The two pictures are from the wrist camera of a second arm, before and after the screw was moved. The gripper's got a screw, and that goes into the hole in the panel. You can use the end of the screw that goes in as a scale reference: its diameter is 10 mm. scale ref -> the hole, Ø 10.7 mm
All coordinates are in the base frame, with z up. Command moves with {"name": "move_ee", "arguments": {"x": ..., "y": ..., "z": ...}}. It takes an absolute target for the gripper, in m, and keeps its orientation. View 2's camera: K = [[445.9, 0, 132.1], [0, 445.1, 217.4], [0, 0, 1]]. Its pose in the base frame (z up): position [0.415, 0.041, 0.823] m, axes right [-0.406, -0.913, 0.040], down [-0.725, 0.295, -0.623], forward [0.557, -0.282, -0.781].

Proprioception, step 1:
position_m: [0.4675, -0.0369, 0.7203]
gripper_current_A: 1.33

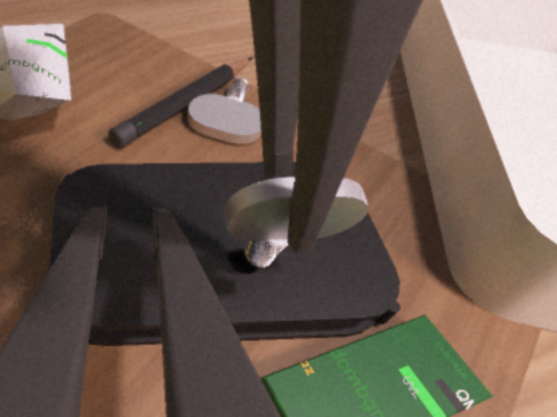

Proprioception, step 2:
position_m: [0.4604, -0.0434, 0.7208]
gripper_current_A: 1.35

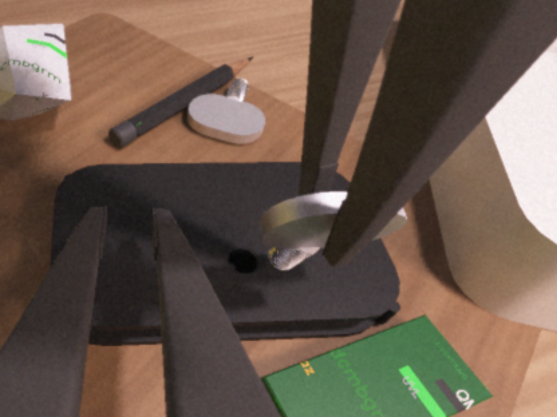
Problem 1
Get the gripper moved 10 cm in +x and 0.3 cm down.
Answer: {"name": "move_ee", "arguments": {"x": 0.5604, "y": -0.0434, "z": 0.7178}}
